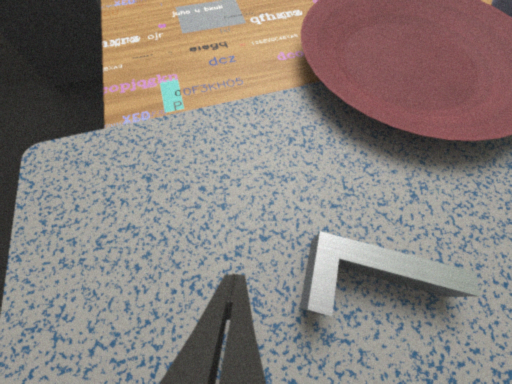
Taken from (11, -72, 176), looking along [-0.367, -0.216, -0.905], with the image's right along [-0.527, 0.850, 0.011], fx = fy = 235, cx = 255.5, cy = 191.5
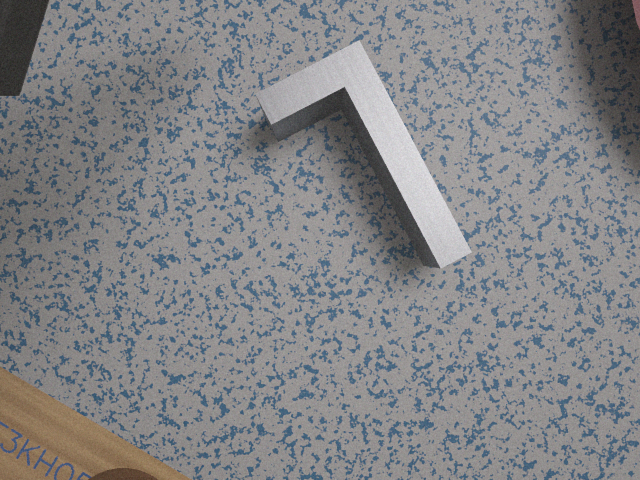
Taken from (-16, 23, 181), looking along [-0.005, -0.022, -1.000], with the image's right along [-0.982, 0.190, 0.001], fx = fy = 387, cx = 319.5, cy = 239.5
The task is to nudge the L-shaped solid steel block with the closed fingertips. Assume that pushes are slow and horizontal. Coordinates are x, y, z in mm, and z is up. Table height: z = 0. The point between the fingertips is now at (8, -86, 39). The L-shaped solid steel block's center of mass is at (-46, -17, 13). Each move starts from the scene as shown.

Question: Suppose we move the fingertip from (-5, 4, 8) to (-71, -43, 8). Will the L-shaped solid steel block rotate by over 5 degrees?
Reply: Yes.

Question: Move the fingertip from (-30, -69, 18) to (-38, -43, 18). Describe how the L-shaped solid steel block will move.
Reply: It slides along with almost no turn.

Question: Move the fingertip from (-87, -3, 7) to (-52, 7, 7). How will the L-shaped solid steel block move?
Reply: It slides, and turns clockwise by about 30° (seen from above).

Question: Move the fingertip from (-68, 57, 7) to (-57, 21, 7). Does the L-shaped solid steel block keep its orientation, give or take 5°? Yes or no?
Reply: Yes

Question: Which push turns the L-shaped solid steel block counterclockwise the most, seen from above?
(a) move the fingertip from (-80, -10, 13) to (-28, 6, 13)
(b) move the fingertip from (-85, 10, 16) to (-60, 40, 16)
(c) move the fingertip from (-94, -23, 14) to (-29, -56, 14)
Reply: (c)

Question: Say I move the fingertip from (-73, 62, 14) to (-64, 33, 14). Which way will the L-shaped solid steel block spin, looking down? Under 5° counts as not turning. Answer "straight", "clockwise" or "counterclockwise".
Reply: straight

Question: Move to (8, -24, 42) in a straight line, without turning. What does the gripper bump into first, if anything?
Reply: Nothing

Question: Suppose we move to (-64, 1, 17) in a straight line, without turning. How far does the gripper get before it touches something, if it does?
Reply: About 58 mm

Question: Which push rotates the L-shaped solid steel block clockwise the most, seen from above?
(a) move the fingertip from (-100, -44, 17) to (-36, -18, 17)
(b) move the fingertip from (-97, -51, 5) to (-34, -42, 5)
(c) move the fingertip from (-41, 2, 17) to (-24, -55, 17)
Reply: (c)
